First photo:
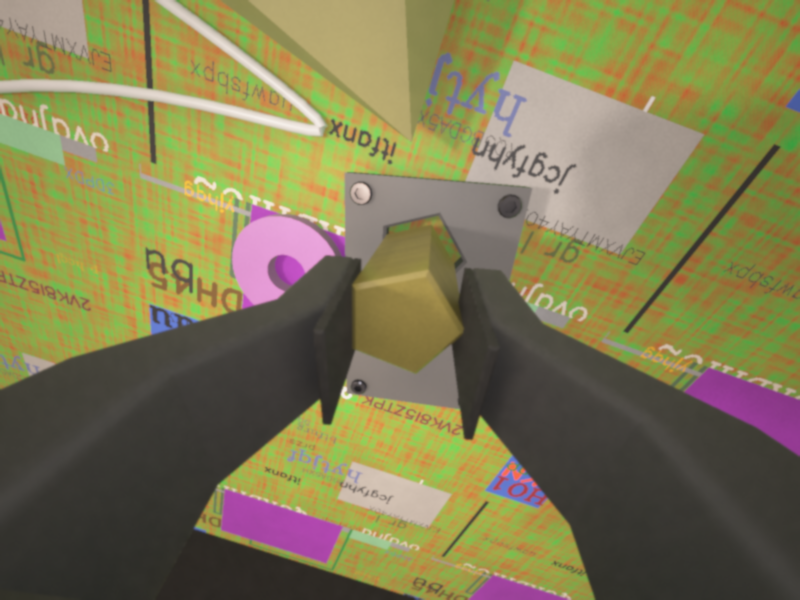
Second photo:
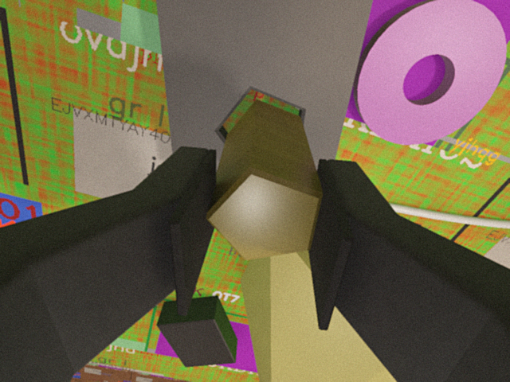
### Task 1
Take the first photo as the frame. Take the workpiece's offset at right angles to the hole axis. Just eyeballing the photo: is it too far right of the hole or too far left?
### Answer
It's too far left.
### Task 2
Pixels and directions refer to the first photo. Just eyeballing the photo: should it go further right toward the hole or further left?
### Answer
It should go further right.
